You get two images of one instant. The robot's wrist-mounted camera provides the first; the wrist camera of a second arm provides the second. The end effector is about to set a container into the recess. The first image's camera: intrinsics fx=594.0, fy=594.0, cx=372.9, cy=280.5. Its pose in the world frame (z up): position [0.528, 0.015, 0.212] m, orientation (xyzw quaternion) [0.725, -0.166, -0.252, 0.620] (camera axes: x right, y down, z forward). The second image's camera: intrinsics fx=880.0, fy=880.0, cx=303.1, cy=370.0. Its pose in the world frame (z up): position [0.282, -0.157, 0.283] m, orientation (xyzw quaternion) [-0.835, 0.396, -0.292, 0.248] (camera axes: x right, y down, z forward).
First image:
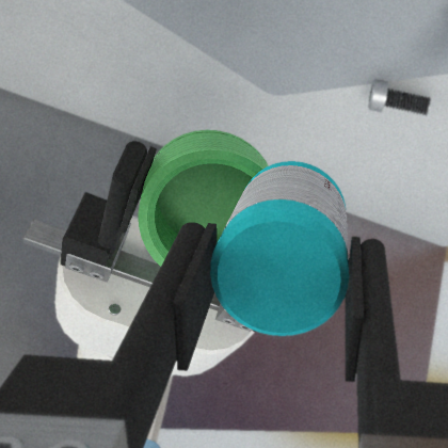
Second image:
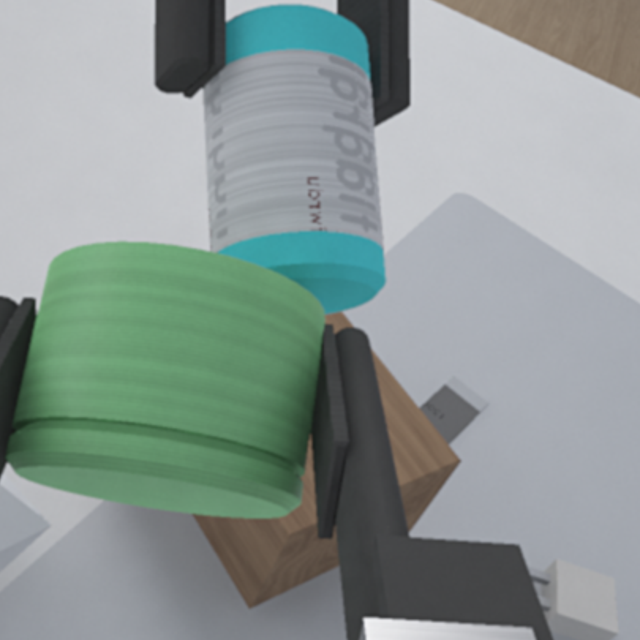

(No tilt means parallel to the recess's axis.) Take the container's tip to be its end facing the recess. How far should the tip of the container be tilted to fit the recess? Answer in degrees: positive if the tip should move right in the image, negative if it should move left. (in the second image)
-12°
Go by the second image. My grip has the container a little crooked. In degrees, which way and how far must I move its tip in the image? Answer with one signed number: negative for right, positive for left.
12°
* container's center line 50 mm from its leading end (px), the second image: (284, 52)
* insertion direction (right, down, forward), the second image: [-0.13, 0.95, -0.27]
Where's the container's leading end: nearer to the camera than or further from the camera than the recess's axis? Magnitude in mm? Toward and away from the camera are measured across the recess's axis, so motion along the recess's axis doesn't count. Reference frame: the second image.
further, 15.1 mm
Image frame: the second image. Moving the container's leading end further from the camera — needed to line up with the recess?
no
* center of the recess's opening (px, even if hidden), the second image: (188, 300)
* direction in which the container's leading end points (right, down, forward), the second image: [0.06, 0.98, -0.17]
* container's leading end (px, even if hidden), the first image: (294, 211)
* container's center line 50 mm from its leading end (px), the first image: (280, 276)
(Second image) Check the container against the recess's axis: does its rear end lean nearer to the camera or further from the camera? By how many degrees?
nearer, 5 degrees
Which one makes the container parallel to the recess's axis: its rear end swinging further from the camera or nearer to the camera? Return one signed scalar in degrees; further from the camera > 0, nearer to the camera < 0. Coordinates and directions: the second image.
5
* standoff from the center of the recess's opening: 9.0 mm
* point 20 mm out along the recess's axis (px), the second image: (207, 192)
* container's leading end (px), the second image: (300, 299)
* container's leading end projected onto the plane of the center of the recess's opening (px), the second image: (293, 344)
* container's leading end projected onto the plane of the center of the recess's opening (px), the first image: (289, 202)
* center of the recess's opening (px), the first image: (215, 221)
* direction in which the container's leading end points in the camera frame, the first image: [-0.06, -0.42, 0.91]
